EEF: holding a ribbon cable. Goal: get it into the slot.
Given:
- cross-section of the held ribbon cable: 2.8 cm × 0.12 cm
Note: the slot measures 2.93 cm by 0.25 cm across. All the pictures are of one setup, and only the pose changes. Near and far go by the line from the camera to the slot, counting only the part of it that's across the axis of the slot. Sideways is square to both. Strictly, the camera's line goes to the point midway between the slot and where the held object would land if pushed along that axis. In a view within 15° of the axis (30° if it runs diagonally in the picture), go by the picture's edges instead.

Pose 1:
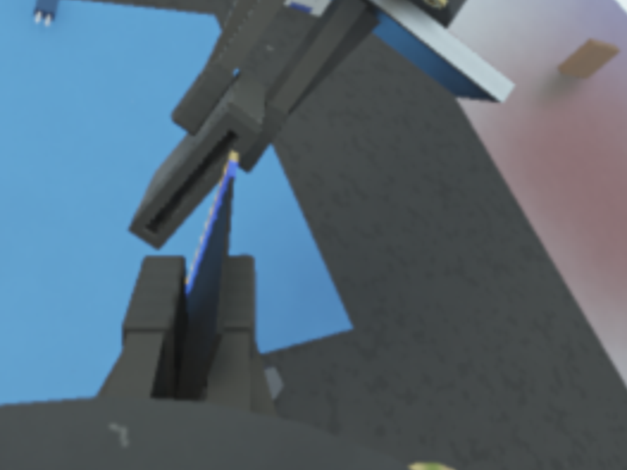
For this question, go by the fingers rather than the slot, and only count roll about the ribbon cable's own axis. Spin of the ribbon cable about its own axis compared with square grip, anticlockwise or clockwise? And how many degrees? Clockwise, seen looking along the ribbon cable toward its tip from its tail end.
clockwise, 18 deg
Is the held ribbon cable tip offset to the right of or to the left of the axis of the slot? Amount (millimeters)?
right, 6 mm
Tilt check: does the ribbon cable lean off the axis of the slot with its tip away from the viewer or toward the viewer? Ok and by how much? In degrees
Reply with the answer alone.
away, 8 deg
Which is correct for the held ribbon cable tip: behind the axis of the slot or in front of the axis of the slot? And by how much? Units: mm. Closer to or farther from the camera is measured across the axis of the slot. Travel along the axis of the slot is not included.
in front, 2 mm
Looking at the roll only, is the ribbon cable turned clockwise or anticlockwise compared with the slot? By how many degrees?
anticlockwise, 20 deg

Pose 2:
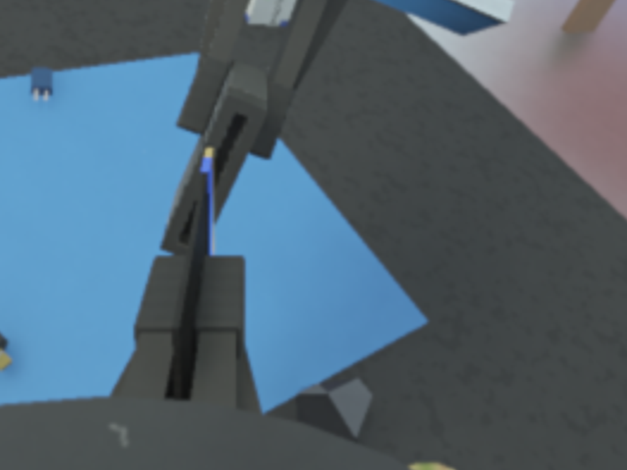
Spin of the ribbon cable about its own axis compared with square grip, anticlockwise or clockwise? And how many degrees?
0 deg
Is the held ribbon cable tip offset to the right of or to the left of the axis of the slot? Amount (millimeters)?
right, 1 mm
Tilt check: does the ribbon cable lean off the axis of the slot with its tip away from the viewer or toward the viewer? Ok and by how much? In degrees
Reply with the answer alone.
away, 3 deg
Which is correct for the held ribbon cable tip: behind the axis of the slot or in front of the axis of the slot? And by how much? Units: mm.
behind, 3 mm
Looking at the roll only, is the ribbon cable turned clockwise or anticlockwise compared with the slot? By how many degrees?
anticlockwise, 23 deg

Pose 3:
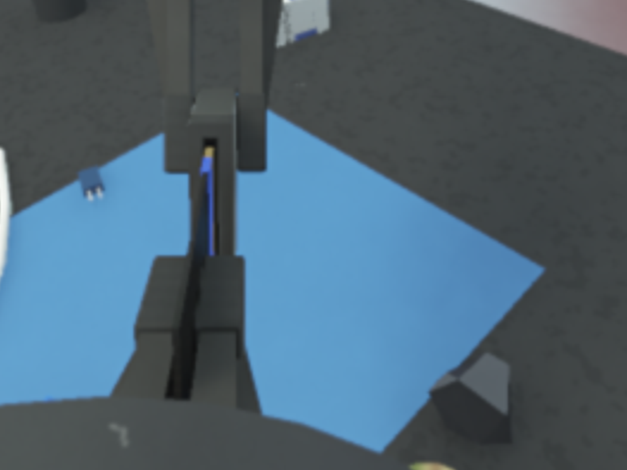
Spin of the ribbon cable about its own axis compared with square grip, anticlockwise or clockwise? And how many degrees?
0 deg
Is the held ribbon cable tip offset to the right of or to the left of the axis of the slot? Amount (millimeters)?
0 mm
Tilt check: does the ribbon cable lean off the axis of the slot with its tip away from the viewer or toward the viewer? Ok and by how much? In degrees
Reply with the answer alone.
0 deg
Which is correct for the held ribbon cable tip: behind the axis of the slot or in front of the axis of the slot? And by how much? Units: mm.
0 mm
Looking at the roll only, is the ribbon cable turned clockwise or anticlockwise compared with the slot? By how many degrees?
0 deg

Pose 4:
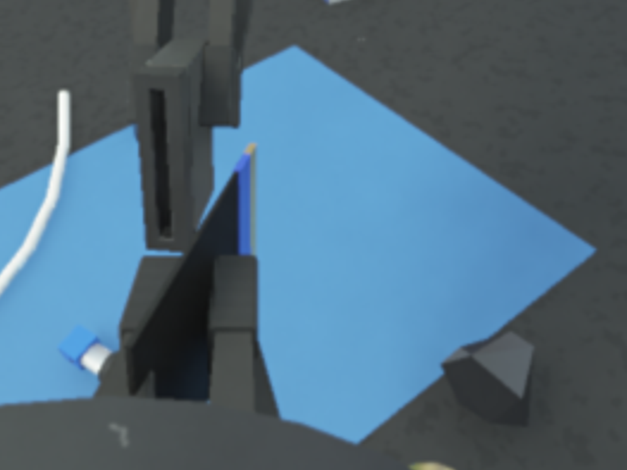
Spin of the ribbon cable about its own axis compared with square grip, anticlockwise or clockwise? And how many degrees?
0 deg
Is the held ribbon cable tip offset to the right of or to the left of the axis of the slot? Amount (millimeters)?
right, 18 mm
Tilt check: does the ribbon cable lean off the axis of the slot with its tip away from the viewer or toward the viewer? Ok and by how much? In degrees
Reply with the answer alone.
toward, 2 deg
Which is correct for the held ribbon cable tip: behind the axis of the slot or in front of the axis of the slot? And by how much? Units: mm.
0 mm
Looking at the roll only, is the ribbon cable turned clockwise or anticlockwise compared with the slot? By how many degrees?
0 deg

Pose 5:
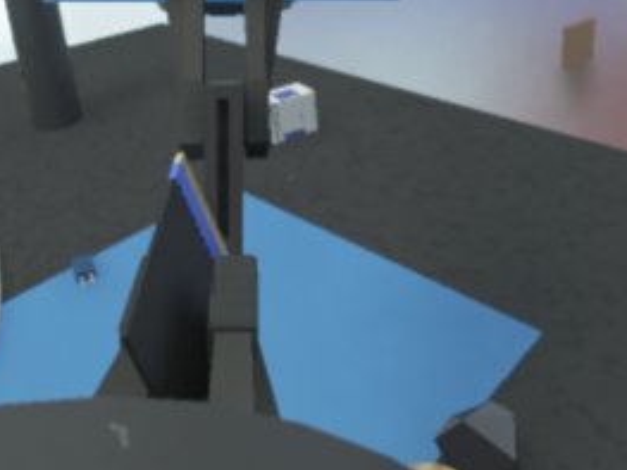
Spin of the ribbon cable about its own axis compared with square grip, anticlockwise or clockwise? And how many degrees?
anticlockwise, 22 deg
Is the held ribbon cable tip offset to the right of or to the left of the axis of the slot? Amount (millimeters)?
left, 2 mm
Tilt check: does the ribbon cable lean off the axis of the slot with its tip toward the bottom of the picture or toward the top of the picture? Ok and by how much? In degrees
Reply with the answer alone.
up, 13 deg
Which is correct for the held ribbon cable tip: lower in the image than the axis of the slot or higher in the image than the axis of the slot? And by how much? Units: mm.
lower, 6 mm
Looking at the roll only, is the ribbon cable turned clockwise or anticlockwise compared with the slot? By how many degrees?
anticlockwise, 22 deg

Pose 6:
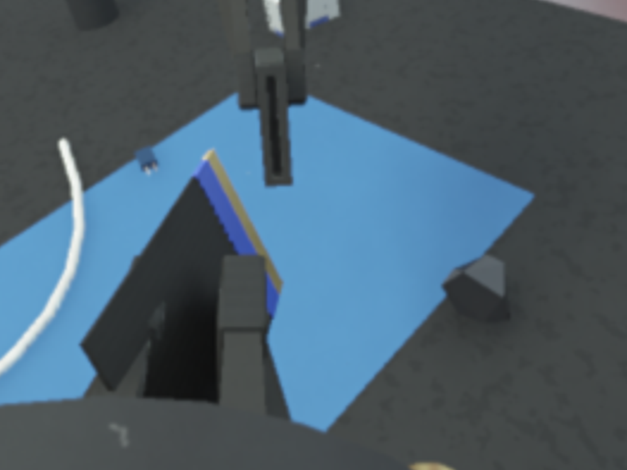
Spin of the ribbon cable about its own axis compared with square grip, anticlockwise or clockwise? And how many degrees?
anticlockwise, 27 deg
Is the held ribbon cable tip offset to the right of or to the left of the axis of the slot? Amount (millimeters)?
left, 7 mm
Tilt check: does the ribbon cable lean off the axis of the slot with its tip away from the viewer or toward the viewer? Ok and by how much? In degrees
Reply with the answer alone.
toward, 2 deg
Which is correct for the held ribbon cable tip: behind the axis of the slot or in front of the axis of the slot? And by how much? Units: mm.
in front, 5 mm
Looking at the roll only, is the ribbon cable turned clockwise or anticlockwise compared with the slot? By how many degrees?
anticlockwise, 22 deg

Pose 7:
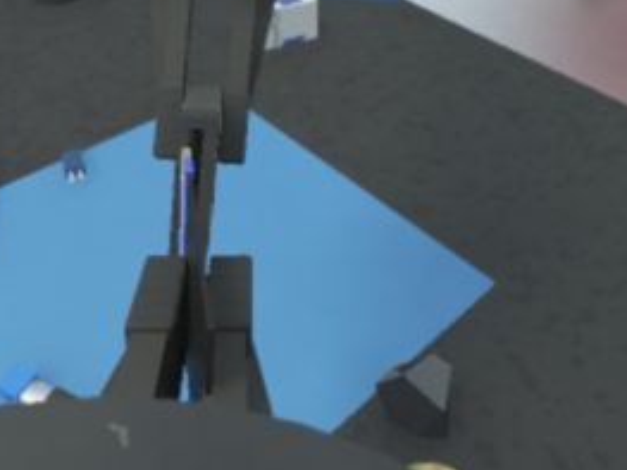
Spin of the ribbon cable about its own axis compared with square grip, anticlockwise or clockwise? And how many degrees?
clockwise, 3 deg
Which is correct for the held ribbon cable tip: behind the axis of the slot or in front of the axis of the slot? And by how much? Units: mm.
in front, 4 mm
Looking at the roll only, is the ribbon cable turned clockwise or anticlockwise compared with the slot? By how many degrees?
anticlockwise, 3 deg

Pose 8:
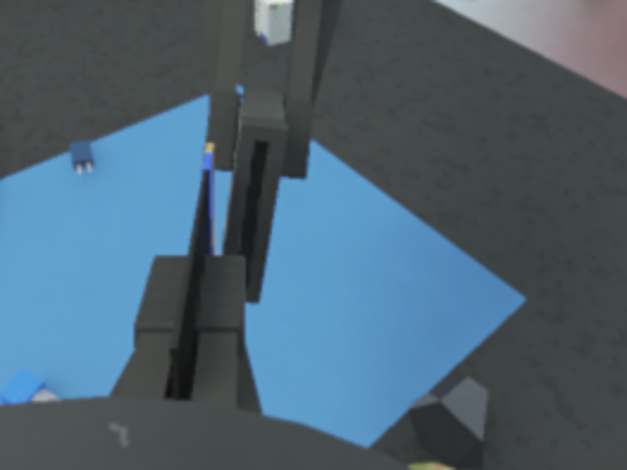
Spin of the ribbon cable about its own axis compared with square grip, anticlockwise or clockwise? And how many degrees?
0 deg
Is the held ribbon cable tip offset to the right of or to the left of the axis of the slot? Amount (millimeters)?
left, 7 mm
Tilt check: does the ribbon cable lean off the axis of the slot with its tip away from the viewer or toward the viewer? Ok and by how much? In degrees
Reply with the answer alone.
toward, 3 deg
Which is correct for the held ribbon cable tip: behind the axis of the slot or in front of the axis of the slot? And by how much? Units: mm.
0 mm
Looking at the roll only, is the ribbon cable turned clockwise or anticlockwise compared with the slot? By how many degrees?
anticlockwise, 8 deg
